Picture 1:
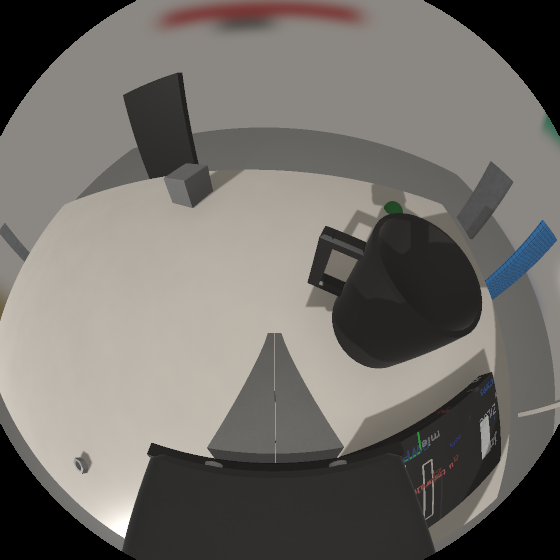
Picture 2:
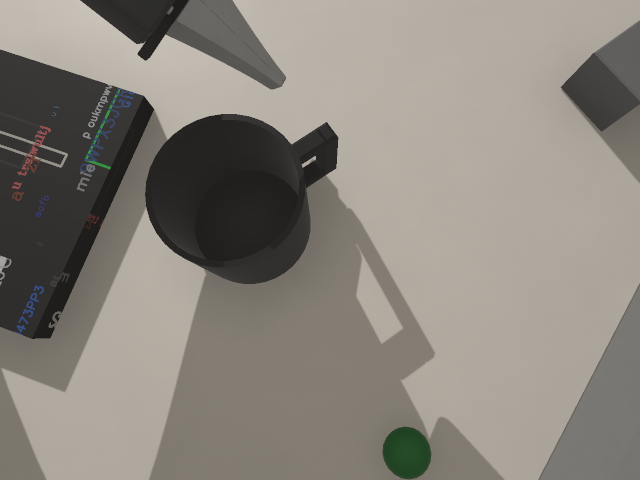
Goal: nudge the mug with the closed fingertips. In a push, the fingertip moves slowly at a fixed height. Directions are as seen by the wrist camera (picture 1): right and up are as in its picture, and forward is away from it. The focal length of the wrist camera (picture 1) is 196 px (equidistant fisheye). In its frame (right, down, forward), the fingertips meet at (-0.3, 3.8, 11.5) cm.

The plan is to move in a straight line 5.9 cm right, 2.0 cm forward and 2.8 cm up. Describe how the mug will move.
It slides, and turns clockwise by about 5° (seen from above).

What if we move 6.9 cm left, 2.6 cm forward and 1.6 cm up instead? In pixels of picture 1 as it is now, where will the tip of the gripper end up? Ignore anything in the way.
(187, 308)

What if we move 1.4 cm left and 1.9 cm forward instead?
(254, 333)

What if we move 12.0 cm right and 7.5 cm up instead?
(432, 231)

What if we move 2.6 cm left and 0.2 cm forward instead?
(234, 339)

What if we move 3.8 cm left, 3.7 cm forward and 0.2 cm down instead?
(229, 328)

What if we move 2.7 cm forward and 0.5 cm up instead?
(275, 324)
